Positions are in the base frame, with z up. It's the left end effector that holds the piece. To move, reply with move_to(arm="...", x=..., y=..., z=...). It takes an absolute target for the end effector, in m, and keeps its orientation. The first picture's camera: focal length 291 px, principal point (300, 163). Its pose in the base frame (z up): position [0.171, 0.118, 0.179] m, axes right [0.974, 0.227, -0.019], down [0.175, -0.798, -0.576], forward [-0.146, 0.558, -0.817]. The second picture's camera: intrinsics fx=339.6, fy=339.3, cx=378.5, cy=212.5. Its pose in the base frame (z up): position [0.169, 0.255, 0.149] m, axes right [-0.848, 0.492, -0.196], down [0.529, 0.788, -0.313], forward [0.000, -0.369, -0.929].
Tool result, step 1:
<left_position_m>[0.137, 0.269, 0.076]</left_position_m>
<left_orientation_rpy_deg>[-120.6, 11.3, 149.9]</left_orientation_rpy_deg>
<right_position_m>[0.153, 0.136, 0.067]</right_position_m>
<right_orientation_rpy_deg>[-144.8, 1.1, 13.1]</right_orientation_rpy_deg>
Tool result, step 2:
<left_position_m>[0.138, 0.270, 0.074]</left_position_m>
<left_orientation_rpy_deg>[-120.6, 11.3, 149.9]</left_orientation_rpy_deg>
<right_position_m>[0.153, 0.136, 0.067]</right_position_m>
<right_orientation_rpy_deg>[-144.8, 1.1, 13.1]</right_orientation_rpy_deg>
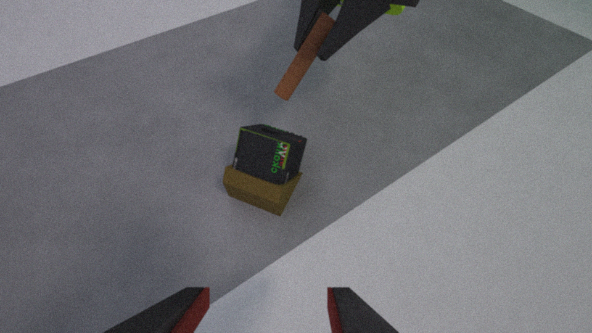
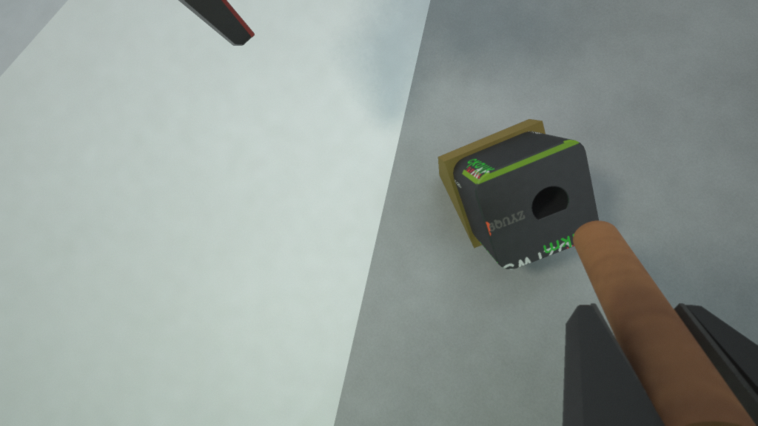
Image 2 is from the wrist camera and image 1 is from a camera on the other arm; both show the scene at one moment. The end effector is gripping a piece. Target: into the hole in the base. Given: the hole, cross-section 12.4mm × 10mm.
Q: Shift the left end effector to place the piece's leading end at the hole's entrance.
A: move_to(arm="left", x=0.134, y=0.254, z=0.057)
